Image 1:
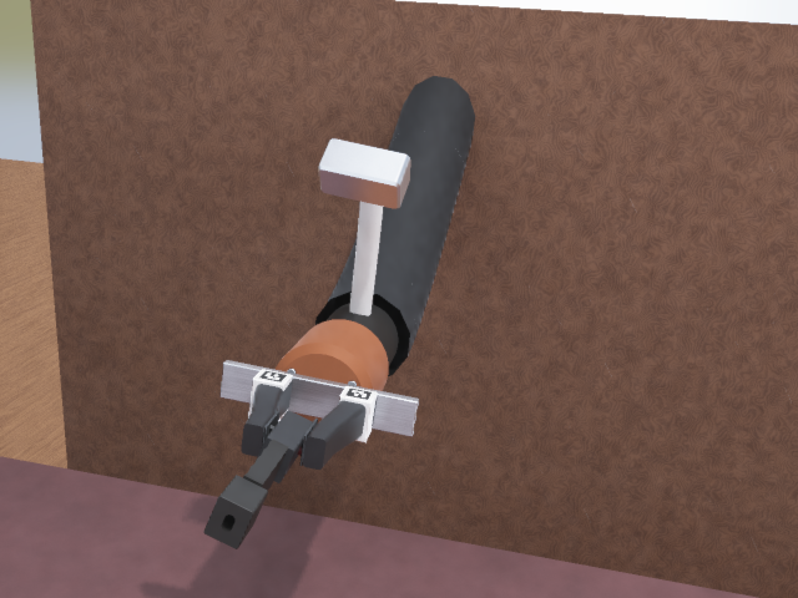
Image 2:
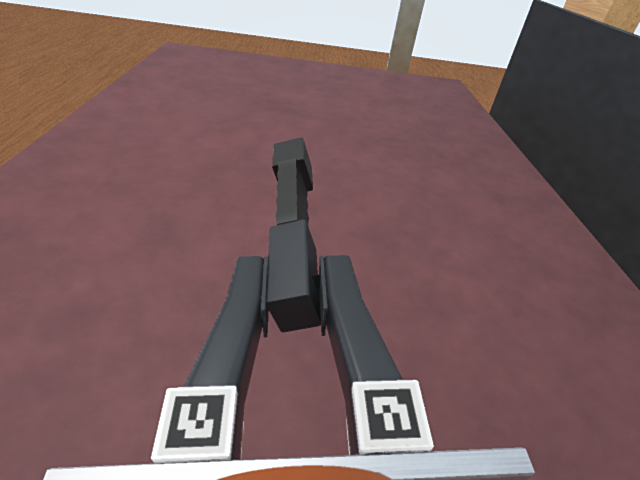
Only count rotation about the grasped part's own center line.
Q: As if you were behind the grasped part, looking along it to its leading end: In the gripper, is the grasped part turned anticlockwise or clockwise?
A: anticlockwise
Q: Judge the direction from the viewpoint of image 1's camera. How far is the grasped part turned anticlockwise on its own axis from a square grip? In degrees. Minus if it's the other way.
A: -15
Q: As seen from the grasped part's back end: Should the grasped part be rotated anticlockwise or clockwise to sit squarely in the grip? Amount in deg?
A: 15° clockwise
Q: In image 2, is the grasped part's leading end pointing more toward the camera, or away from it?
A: away
